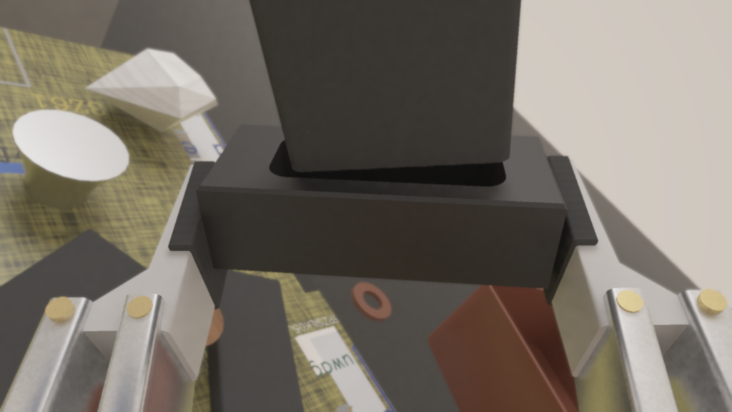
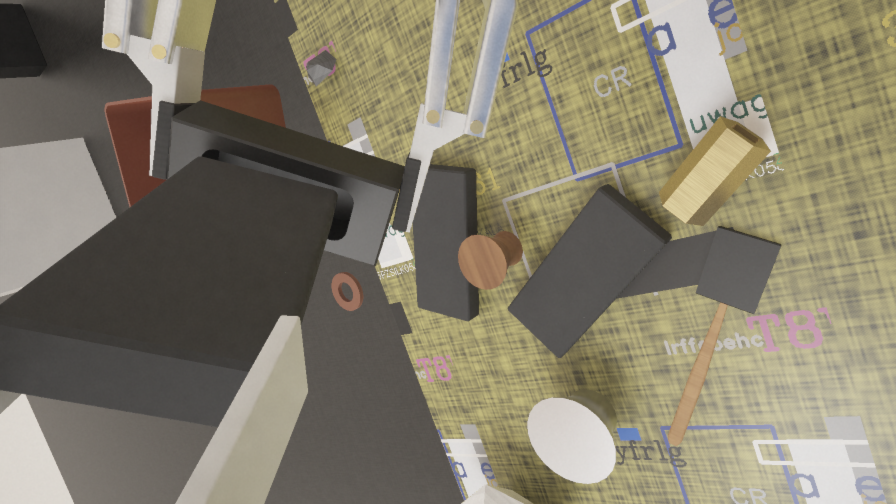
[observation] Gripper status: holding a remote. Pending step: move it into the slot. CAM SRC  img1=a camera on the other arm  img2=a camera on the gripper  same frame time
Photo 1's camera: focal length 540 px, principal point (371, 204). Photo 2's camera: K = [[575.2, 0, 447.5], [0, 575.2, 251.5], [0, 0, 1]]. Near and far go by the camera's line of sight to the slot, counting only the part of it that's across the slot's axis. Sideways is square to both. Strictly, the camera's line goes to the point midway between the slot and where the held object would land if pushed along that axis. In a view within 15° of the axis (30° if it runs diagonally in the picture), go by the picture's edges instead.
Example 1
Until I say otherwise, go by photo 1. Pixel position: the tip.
(399, 150)
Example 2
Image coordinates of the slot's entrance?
(387, 158)
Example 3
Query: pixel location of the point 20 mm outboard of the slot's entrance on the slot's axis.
(389, 74)
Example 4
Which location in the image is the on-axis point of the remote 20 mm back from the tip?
(391, 68)
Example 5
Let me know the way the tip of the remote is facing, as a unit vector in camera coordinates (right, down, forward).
[0.11, 0.75, 0.66]
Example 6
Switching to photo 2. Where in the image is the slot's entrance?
(275, 196)
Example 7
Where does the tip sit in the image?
(265, 193)
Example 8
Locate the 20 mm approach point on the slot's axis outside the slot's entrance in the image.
(255, 222)
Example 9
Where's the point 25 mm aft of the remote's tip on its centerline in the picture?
(247, 218)
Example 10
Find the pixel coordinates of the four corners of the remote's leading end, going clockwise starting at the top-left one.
(199, 158), (335, 192), (327, 226), (194, 194)
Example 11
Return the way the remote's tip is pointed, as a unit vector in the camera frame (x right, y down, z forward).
[-0.08, -0.39, 0.92]
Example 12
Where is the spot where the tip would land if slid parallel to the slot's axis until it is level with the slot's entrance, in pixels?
(268, 189)
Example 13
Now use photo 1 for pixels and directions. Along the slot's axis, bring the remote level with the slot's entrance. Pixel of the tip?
(398, 163)
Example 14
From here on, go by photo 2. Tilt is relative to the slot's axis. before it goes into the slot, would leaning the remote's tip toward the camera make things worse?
no
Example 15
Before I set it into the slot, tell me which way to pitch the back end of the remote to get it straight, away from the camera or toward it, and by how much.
Away from the camera by 10°
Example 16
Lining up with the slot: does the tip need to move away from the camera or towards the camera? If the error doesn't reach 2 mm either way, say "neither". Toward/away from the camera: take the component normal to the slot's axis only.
neither
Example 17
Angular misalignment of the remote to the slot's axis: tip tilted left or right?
left
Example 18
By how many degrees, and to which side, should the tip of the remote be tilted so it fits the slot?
2° to the right
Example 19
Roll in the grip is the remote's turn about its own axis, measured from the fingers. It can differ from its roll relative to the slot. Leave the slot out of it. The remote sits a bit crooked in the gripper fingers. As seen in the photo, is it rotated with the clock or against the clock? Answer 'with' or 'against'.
with
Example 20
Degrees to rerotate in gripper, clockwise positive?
-15°
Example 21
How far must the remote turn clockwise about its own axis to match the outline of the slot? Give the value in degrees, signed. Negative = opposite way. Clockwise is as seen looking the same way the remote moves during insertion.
1
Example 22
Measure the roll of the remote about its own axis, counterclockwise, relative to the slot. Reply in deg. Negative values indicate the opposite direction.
1
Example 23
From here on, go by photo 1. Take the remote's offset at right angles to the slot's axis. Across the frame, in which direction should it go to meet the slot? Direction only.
left
